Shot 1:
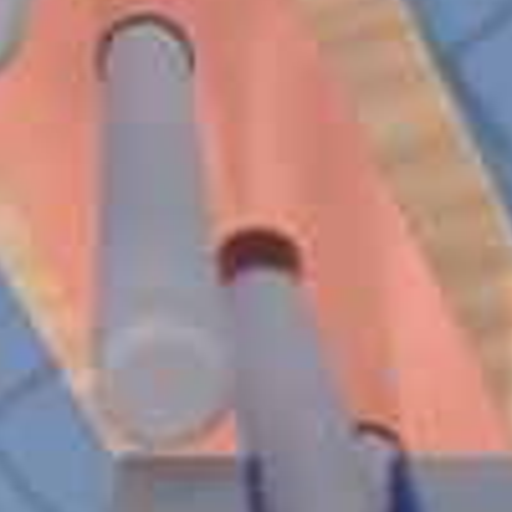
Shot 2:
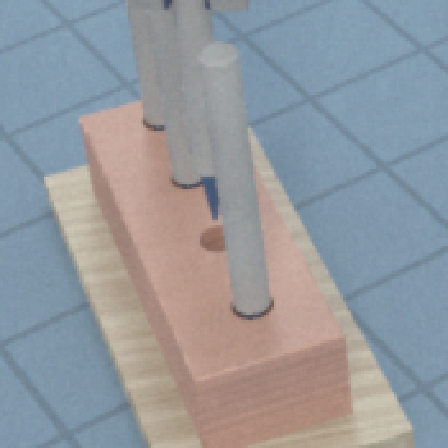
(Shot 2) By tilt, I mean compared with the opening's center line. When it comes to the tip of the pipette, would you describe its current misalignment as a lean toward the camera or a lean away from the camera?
Toward
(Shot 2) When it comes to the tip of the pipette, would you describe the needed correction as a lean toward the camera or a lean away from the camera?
Away
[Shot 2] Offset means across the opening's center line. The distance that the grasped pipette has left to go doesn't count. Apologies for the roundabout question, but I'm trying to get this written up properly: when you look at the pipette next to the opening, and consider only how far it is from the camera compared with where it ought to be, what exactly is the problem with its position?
It's too far from the camera
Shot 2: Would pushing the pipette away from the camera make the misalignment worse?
Yes
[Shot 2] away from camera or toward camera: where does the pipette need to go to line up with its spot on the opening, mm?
toward camera, 2.7 mm
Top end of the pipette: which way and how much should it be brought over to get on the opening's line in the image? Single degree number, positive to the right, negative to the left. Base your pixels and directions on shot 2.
-2°
